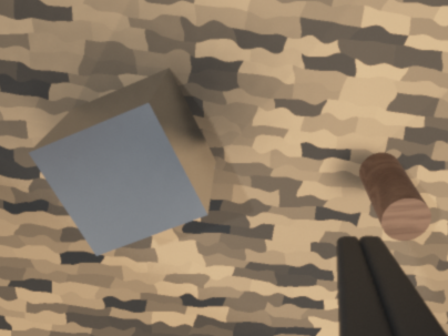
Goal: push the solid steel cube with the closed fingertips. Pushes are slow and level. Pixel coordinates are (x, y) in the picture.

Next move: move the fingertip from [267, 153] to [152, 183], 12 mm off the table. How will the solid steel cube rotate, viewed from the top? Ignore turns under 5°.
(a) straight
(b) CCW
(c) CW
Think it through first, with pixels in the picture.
In the picture, it goes mostly left.
The center of mass is at [134, 157]. Projected to the push's height, it's at [141, 144].
The push's line passes below the center of mass.
Pushing left, below the center of mass, turns it clockwise.
Answer: c
